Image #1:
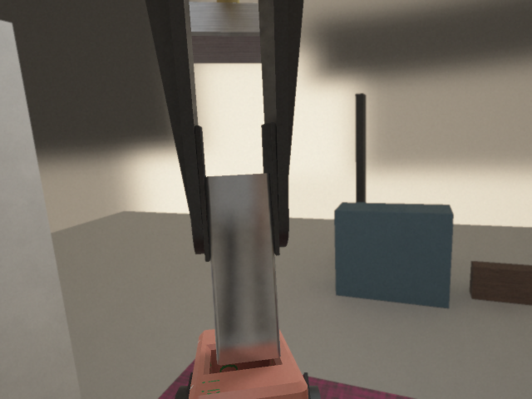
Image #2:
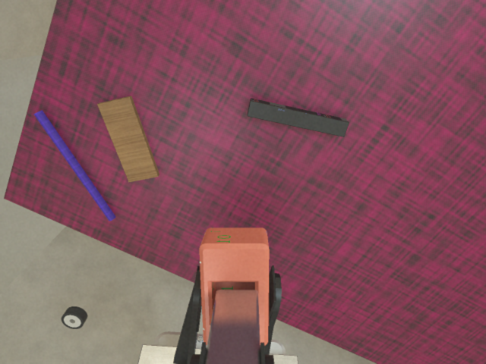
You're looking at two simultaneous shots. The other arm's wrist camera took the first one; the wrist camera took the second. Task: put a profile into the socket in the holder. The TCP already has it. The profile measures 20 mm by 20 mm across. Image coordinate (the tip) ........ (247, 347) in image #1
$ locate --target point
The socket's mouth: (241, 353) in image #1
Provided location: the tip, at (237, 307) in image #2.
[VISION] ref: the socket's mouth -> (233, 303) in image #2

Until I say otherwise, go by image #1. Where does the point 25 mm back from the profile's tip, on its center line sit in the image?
(242, 274)
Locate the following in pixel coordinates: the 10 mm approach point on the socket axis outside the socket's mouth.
(239, 324)
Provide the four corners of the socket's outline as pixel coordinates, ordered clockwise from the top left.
(210, 345), (268, 338), (276, 362), (208, 371)
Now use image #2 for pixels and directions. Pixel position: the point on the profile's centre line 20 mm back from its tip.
(235, 338)
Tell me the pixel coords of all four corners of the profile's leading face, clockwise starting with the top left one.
(215, 289), (258, 289), (258, 325), (217, 325)
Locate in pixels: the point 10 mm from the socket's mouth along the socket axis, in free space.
(232, 316)
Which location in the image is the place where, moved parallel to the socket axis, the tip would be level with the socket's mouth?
(237, 305)
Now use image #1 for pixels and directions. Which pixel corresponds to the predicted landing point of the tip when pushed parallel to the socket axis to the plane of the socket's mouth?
(247, 354)
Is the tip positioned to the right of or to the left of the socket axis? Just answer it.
right
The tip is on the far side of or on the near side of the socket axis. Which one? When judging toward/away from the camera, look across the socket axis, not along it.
near side
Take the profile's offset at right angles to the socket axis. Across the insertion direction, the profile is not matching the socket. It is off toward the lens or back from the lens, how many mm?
Toward the lens, 1 mm.
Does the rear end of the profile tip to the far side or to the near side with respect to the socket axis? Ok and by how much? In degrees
3 degrees to the near side
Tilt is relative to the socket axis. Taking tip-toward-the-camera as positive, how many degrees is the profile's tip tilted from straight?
-3 degrees
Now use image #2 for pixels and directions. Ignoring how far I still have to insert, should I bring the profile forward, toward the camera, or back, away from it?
I should bring it forward.
